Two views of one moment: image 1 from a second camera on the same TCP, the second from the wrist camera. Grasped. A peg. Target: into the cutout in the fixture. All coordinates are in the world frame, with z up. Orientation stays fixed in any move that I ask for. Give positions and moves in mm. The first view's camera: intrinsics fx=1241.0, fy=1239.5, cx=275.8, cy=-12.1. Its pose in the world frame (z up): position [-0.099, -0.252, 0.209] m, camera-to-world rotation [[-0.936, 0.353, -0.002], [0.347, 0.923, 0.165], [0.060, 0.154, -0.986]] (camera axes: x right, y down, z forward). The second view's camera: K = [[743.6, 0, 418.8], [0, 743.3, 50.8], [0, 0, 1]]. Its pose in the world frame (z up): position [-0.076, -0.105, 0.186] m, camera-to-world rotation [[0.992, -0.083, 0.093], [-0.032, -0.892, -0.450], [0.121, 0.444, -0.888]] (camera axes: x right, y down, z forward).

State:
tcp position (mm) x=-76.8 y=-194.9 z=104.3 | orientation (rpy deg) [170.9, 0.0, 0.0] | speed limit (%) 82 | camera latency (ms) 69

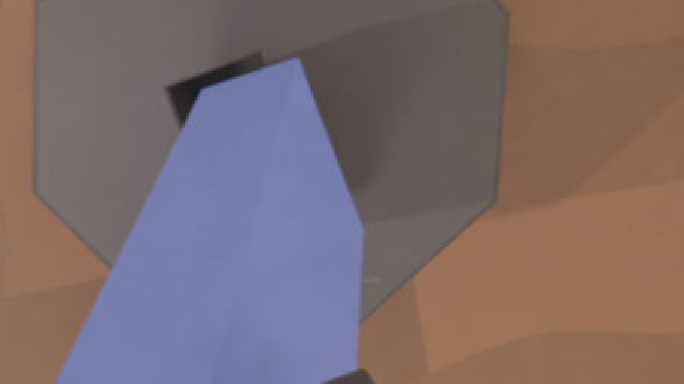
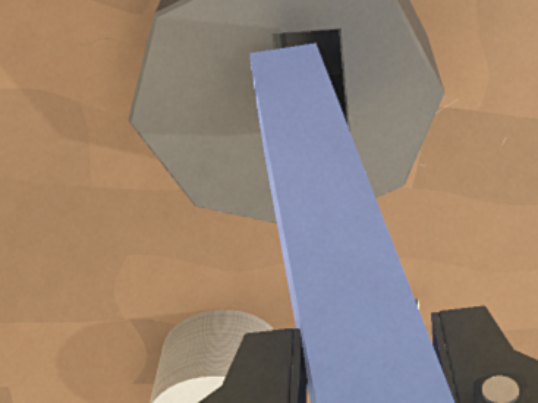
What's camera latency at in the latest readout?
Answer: 69 ms
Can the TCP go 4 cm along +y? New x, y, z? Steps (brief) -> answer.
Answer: Now at x=-76.8 y=-194.9 z=104.3
Move by x=0.0 y=40.0 z=0.0
x: -76.8 + 0.0 = -76.8
y: -194.9 + 40.0 = -154.9
z: 104.3 + 0.0 = 104.3
Answer: x=-76.8 y=-154.9 z=104.3
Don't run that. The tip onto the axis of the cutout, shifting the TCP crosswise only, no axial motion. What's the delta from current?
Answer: x=5.4 y=-0.4 z=0.0
